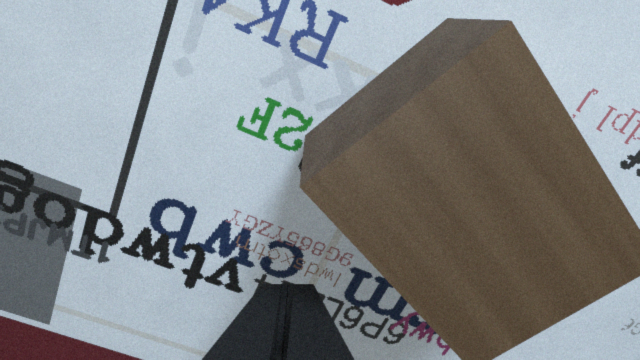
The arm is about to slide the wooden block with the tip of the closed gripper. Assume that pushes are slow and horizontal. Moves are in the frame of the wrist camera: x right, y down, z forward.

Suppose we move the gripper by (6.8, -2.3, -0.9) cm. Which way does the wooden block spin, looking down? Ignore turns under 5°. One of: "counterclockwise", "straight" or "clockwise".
counterclockwise

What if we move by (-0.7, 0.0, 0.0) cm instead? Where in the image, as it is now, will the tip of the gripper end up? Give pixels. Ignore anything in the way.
(267, 294)
